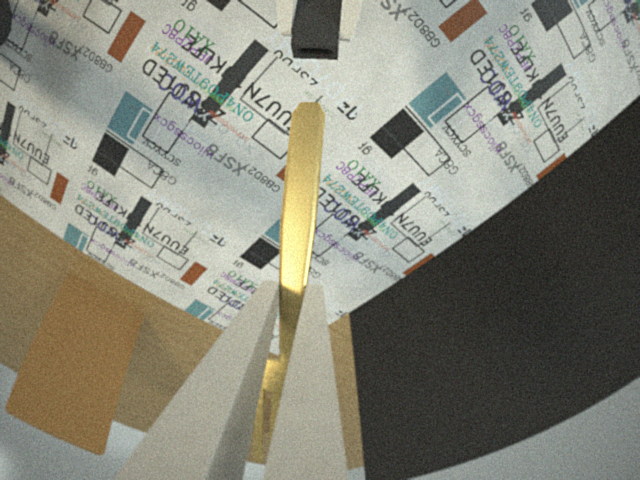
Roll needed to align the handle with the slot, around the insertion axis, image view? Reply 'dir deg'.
cw 7
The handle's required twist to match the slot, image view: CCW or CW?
CW
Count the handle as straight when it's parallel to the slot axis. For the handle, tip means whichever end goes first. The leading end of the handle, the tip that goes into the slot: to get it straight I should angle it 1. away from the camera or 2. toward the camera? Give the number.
2
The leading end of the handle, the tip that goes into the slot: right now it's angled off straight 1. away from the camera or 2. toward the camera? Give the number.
1
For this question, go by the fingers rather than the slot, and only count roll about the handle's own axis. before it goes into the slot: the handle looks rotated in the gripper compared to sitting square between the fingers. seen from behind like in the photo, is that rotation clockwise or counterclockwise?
counterclockwise
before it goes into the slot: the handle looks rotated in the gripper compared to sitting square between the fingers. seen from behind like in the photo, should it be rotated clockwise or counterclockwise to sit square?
clockwise
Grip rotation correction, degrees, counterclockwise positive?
-7°
